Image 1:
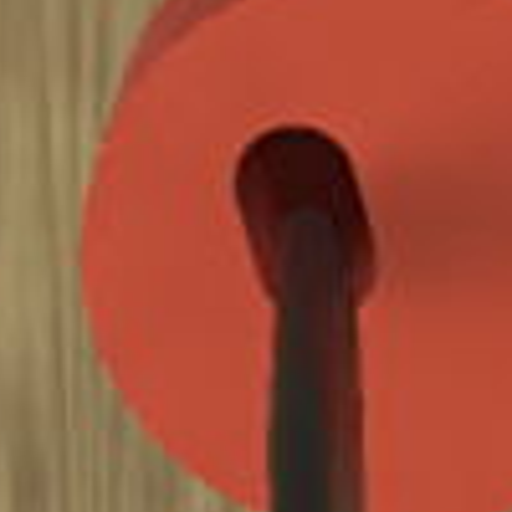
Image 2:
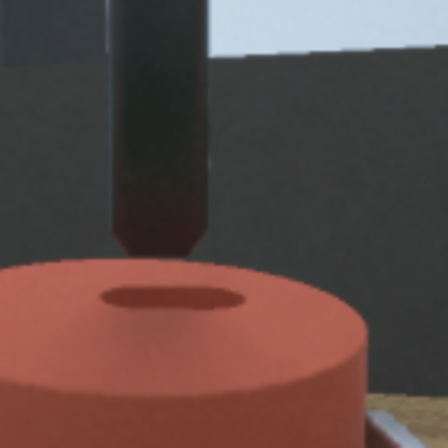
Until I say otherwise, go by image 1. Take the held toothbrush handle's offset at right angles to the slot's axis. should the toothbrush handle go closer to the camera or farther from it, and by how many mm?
closer to the camera, 1.9 mm
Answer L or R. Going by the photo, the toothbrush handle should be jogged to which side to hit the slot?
L
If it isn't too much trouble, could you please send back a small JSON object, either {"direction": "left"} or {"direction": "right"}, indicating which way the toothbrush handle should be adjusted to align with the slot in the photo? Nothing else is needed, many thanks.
{"direction": "left"}
